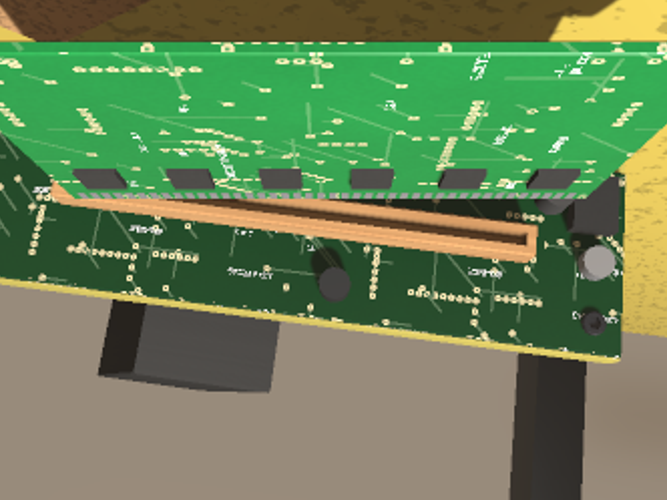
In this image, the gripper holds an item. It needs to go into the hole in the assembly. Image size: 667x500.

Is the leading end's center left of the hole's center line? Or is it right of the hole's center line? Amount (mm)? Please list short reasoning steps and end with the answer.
Leading end at [329, 194], hole at [292, 209]
Gap along the axis ≈ 14.5 mm
Pushed straight in, it lands at [329, 214]
Its miss has a component of 37.2 px right
Scale that way ≈ 5.36 px/mm
Offset = 37.2 / 5.36 = 6.9 mm
Final answer: Right, 6.9 mm

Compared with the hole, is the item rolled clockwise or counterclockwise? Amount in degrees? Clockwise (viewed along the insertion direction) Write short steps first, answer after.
Across its leading end, its midline runs from [87, 194] to [571, 194]
Matched to the hole, that would run from [92, 164] to [572, 224]
So it's rolled about 7° counterclockwise
Final answer: Counterclockwise, 7°

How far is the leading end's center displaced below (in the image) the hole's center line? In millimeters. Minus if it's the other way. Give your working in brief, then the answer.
Leading end at [329, 194], hole at [292, 209]
Gap along the axis ≈ 14.5 mm
Pushed straight in, it lands at [329, 214]
Its miss has a component of 4.6 px down in the image
Scale that way ≈ 5.23 px/mm
Offset = 4.6 / 5.23 = 0.9 mm
Final answer: 0.9

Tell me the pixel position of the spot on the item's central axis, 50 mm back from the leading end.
[329, 86]

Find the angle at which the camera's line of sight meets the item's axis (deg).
15°

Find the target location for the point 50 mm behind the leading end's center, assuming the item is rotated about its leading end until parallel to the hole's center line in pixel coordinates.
[330, 86]
